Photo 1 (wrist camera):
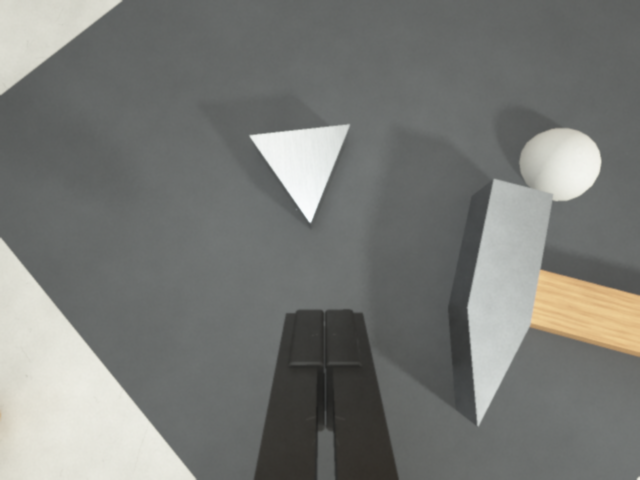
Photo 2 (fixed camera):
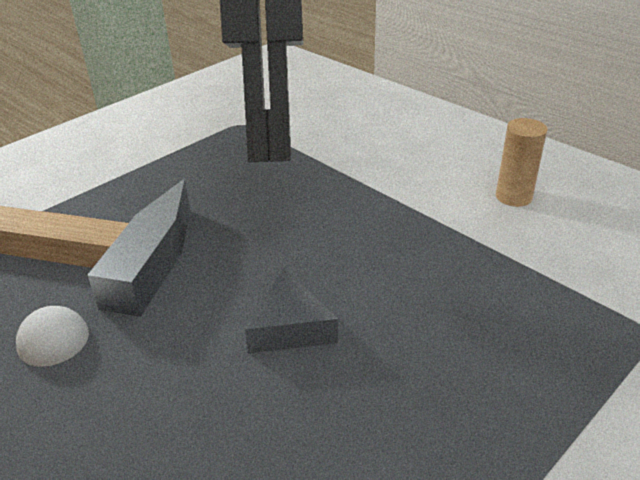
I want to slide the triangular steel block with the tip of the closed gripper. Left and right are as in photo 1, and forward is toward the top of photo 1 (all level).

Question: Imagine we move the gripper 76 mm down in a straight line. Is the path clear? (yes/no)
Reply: no
